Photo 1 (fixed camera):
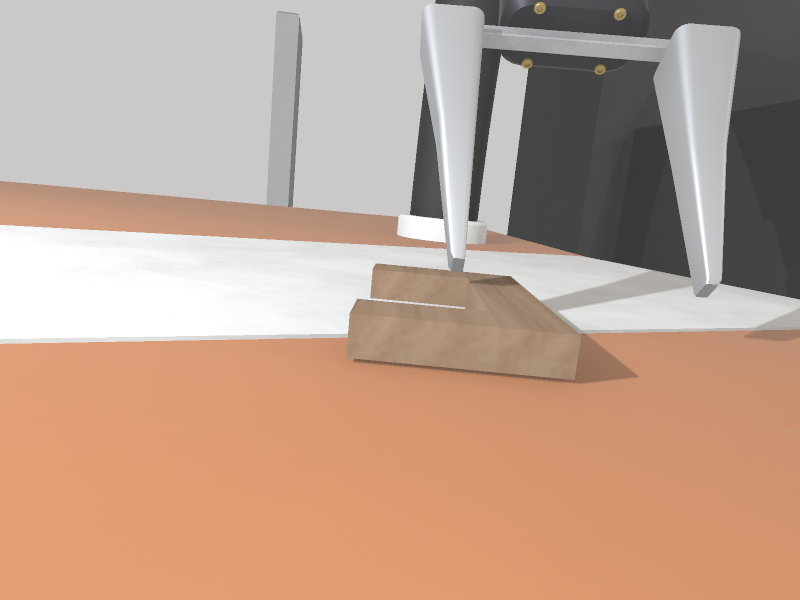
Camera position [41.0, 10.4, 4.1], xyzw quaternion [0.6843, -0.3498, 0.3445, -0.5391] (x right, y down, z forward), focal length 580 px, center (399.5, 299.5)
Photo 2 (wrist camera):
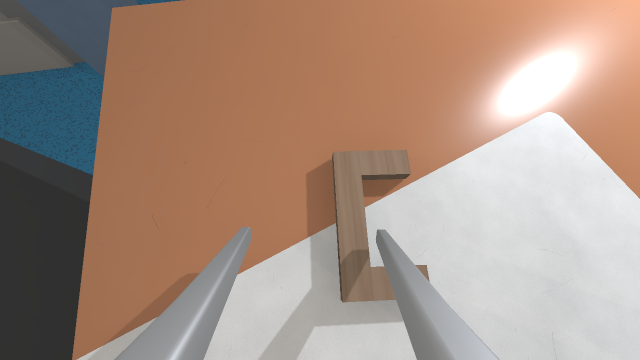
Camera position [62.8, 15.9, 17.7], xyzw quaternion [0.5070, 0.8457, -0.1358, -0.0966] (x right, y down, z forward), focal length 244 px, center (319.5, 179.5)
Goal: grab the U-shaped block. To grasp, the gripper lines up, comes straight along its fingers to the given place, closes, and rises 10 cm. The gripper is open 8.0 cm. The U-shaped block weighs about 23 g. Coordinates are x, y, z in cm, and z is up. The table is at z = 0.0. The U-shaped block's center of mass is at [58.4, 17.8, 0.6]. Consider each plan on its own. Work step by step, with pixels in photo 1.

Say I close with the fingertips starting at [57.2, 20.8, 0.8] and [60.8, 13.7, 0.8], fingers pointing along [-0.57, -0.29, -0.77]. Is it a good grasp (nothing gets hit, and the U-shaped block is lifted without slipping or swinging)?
Open fingertips: [375, 290] and [617, 316]
Their height above the table: 0.8 cm
Way in: clear.
The fingers overlap it by 0.9 cm from their tips.
Width at the pads: 1.9 cm
Once gripped, the pads press on it head-on.
Weight: about 23 g
Center of mass: [469, 308]
The pads can hold that.
Answer: Yes

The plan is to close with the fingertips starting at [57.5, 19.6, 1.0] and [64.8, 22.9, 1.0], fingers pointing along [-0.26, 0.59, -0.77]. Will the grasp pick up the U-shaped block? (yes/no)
Open fingertips: [410, 288] and [428, 262]
Their height above the table: 1.0 cm
Way in: clear.
The fingers overlap it by 0.6 cm from their tips.
Width at the pads: 2.0 cm
Once gripped, the pads press on it about 10° from head-on.
Weight: about 23 g
Center of mass: [469, 308]
The pads can hold that.
Answer: yes
